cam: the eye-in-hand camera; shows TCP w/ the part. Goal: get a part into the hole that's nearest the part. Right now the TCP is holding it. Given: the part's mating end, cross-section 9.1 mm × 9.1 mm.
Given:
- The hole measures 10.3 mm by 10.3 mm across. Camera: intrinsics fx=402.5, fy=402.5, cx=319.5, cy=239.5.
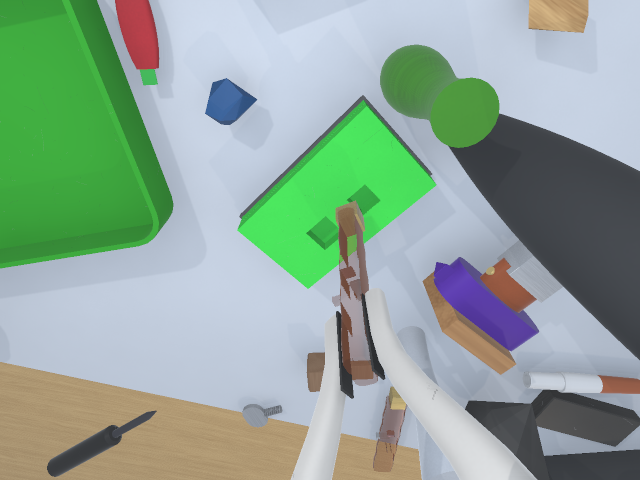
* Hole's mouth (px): (363, 200)
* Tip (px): (349, 212)
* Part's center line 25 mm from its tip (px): (352, 248)
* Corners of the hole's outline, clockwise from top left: (347, 200), (364, 184), (380, 200), (362, 215)
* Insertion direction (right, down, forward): [0.00, -0.48, 0.88]
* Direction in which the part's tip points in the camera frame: [0.02, -0.60, 0.80]
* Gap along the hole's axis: 8.2 mm
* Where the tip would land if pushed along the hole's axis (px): (348, 204)
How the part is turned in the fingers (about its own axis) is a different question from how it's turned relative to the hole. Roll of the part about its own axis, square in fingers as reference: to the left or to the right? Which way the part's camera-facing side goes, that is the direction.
Right
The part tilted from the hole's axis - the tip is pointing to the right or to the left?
Right
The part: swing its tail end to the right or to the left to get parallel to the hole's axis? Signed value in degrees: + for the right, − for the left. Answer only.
3
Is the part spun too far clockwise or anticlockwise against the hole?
clockwise
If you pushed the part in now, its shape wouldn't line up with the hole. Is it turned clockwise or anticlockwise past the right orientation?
It's turned clockwise past it.
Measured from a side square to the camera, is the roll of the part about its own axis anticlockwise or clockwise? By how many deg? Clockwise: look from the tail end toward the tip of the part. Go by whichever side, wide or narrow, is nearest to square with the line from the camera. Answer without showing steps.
18° anticlockwise
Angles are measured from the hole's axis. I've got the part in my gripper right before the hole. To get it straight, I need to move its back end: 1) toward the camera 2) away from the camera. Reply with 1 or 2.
1
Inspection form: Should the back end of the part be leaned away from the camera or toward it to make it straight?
The back end should be leaned 8° toward the camera.
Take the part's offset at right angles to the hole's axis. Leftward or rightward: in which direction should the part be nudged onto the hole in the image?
Rightward
